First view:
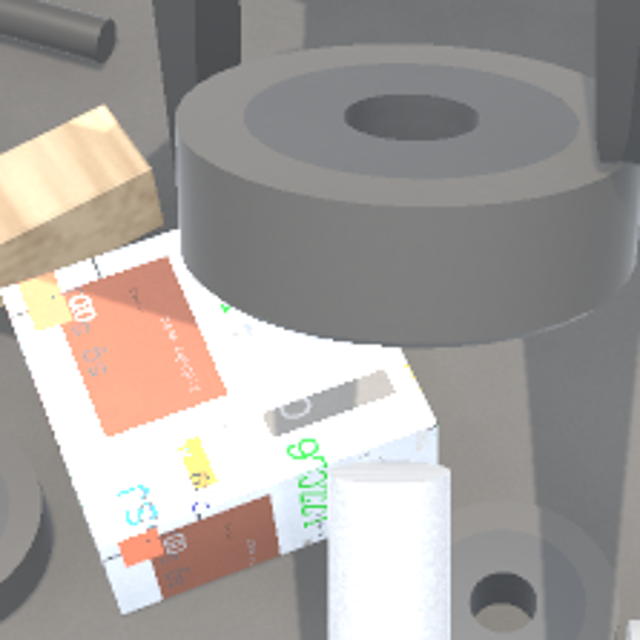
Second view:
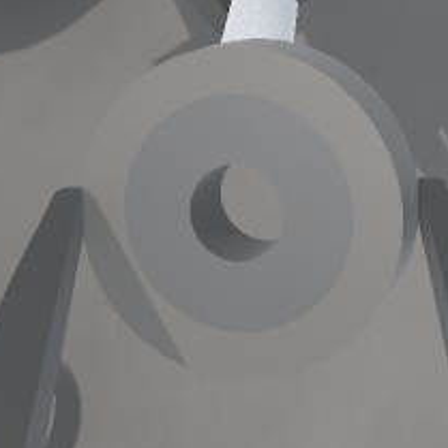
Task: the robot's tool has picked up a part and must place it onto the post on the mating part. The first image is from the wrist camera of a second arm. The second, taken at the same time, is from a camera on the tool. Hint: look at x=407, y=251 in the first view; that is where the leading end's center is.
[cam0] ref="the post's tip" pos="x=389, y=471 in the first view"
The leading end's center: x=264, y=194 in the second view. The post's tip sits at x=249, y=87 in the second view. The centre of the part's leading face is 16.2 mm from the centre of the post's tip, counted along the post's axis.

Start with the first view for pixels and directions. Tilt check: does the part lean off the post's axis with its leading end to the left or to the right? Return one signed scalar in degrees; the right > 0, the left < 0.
-1
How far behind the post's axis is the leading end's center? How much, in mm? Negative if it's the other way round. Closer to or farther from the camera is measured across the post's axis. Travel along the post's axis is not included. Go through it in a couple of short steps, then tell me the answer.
The first view: leading end at x=407, y=251, post at x=389, y=471
The second view: leading end at x=264, y=194, post at x=249, y=87
Let g be the gap along the axis, d the offset away from the first view's camera, and s the offset to the right in the first view
s ≈ 1.4 mm
In the first view it looks 17.2 mm out along the axis: 0.98 g + 0.18 d = 17.2
In the second view it looks 3.9 mm across the axis (right is positive): 0.71 d - 0.7 s = 3.9
Solving: g = 16.3 mm, d = 6.9 mm
Answer: +6.9
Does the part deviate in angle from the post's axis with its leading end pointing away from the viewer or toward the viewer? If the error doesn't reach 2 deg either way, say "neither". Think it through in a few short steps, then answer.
If it were straight, the part would be seen about 86° from end-on
It's seen about 66° from end-on
Its back end leans 86 - 66 = 20° toward the viewer, so its leading end points away from the viewer
Answer: Away
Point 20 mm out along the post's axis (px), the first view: x=388, y=206
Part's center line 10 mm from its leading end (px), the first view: x=411, y=129
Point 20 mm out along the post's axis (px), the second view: x=236, y=155
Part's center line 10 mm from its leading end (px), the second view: x=239, y=211
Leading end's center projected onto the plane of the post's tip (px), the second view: x=272, y=136
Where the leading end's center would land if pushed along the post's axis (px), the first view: x=407, y=455
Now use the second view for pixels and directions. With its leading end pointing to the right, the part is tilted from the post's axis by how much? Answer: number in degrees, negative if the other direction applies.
+14
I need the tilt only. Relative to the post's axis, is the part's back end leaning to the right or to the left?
Left
